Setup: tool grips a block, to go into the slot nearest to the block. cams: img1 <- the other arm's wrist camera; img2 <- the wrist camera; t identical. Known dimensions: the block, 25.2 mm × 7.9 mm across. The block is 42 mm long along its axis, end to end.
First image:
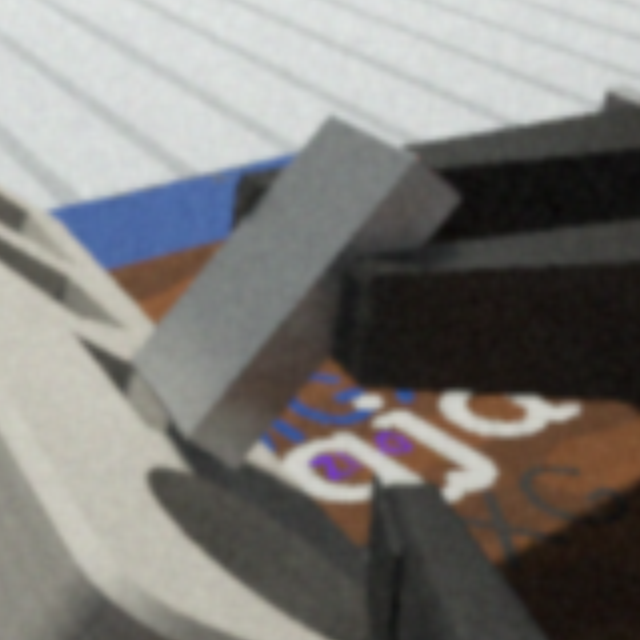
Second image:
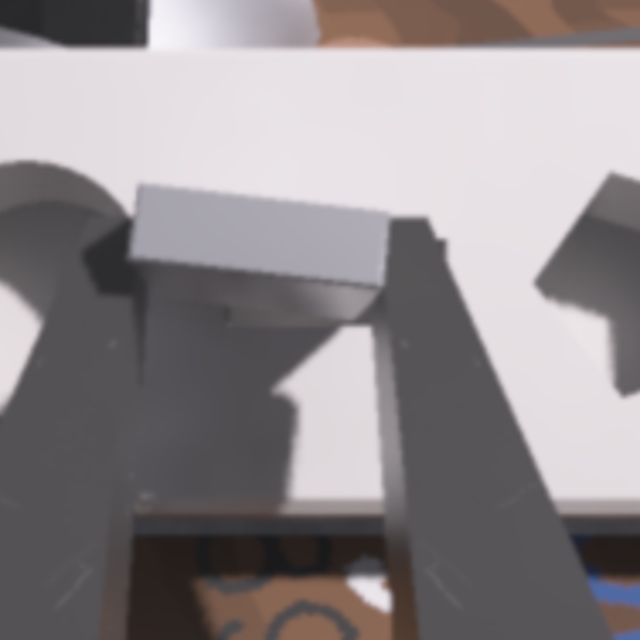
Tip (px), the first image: (177, 414)

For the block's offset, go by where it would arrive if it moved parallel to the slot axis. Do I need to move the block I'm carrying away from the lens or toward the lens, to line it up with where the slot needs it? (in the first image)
I need to move it away from the lens.

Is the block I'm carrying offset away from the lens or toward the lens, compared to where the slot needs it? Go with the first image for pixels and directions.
It's offset toward the lens.
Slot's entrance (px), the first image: (139, 392)
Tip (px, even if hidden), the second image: (259, 278)

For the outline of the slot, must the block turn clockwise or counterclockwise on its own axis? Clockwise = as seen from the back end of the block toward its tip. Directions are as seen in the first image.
Counterclockwise
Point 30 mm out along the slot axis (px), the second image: (353, 228)
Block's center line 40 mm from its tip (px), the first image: (384, 161)

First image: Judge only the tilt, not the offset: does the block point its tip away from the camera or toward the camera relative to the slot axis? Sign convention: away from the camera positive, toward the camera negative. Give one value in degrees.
-3
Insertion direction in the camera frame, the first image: [-0.57, 0.81, 0.15]
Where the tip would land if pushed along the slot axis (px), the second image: (259, 282)
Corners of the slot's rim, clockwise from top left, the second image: (226, 239), (447, 238), (450, 327), (226, 327)
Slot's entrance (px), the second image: (337, 282)

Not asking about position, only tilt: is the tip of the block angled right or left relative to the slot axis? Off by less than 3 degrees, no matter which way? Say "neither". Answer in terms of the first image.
Left

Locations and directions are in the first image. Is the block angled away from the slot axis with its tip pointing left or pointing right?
Left
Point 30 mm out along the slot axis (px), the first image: (271, 201)

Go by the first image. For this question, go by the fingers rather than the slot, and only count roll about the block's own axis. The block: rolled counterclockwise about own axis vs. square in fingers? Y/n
No
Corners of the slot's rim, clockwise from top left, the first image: (70, 330), (135, 365), (216, 461), (145, 425)

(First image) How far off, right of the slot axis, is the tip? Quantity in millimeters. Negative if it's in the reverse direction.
5.5

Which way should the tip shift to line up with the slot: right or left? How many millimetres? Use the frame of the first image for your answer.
Left, 5.5 mm
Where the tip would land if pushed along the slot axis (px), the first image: (168, 427)
